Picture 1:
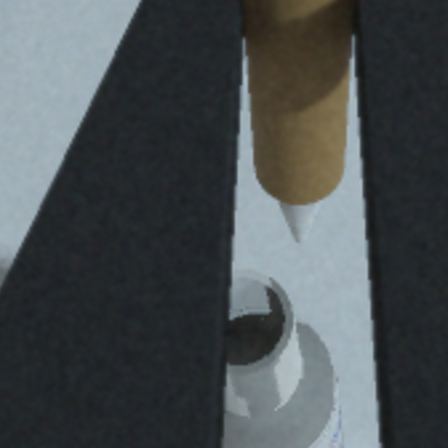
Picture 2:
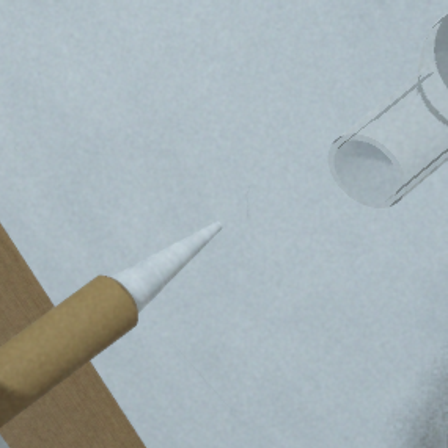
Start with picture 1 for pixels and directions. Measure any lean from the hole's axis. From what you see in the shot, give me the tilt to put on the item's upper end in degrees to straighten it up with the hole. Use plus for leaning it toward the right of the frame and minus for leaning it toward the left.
-3°
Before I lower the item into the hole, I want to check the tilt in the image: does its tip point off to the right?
No
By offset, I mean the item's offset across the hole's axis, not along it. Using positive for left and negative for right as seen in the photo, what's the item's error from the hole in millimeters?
-10.0 mm
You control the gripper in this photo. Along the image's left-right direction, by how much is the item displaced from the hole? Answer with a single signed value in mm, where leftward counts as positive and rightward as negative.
-10.0 mm
